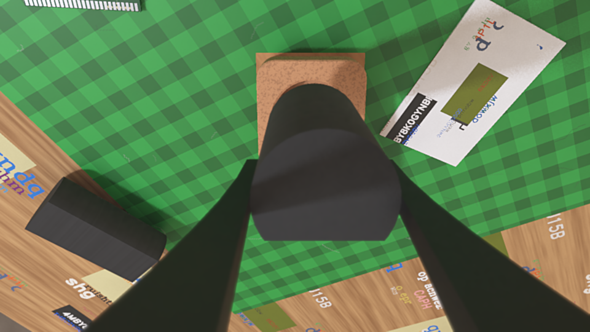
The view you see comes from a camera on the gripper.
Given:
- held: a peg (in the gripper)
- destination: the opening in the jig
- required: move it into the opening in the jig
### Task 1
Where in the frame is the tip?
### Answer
(313, 129)
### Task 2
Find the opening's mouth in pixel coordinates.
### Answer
(311, 119)
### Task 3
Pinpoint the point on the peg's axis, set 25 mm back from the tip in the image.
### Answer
(316, 147)
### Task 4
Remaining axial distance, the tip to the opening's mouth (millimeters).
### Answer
Unclear from nearly end-on: about 30 to 52 mm. A side view would settle it.
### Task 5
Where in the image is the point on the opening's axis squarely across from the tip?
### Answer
(314, 140)
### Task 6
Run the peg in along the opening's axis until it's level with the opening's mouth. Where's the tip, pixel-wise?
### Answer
(310, 110)
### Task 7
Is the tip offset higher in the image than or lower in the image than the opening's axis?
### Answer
Higher
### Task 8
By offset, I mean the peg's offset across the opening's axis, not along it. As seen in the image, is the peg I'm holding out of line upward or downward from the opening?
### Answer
upward
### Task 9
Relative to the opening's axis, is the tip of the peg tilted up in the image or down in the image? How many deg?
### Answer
0°
